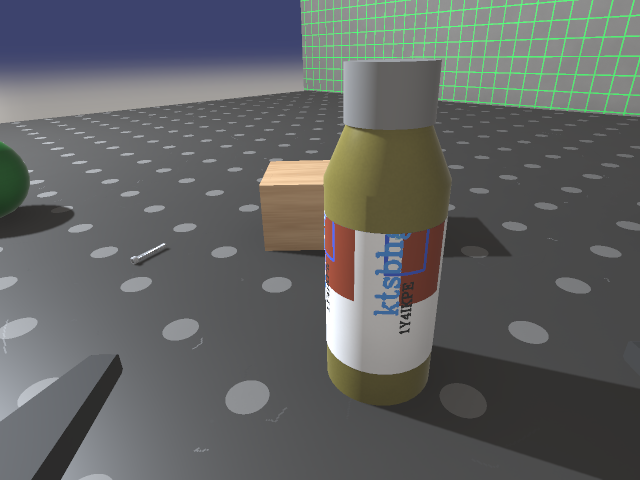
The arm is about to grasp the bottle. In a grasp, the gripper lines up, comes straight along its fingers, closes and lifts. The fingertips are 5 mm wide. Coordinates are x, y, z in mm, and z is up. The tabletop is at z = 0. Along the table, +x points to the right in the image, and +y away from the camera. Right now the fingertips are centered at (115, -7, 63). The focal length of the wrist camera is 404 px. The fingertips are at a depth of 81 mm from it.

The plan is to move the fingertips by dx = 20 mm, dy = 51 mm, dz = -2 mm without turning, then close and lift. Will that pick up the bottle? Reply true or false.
false

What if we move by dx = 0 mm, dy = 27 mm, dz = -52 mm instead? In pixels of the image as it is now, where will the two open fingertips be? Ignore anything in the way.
(197, 430) and (517, 422)

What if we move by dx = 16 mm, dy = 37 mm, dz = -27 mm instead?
(244, 343) and (568, 335)
